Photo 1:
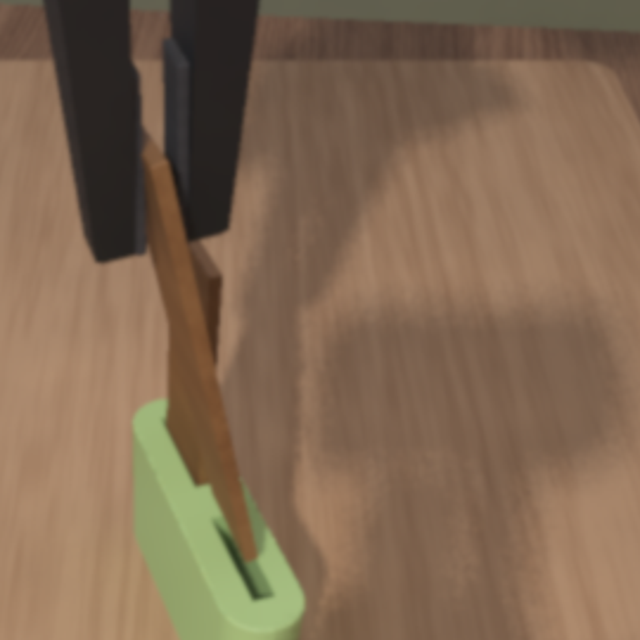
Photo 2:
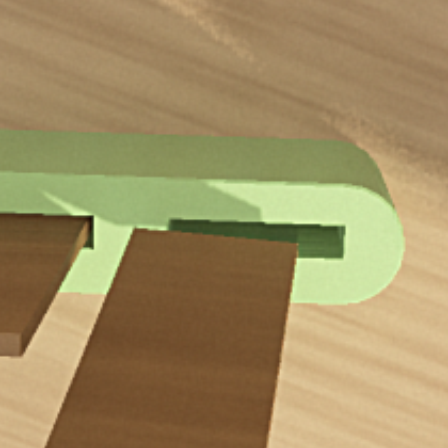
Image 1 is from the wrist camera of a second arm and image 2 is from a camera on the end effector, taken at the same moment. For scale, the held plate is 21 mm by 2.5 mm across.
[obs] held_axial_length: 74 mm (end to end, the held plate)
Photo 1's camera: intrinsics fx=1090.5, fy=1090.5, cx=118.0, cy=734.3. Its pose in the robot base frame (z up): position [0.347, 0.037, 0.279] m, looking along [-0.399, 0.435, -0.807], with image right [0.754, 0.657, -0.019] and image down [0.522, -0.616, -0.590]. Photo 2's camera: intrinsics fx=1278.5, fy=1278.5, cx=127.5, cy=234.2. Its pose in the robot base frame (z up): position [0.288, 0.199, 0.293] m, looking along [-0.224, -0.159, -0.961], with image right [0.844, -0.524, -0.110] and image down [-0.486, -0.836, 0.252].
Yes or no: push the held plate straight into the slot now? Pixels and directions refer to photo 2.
No. Tilt the held plate's rear end 4.7 degrees right and 13.2 degrees toward the top of the picture, pivoting on its leading end. Move the held plate 5.0 mm right. Then push it straight in.
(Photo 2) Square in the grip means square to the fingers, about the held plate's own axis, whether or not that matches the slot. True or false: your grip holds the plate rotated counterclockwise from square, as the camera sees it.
False
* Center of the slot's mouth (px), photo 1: [242, 556]
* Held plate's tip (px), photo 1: [234, 526]
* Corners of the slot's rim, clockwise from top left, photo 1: [210, 518], [232, 513], [275, 596], [252, 601]
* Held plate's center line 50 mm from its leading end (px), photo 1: [177, 290]
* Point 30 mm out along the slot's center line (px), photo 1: [255, 426]
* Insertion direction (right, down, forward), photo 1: [0.02, 0.59, 0.81]
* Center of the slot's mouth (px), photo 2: [254, 238]
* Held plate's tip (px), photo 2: [214, 243]
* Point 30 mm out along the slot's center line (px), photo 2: [250, 310]
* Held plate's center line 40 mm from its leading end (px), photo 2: [162, 430]
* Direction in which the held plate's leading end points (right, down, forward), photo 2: [0.19, -0.46, 0.87]
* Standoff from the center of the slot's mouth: 3.2 mm
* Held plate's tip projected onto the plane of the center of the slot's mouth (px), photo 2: [215, 236]
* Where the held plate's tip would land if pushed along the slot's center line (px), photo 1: [233, 538]
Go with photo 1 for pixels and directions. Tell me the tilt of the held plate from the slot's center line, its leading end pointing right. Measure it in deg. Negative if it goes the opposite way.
14.0
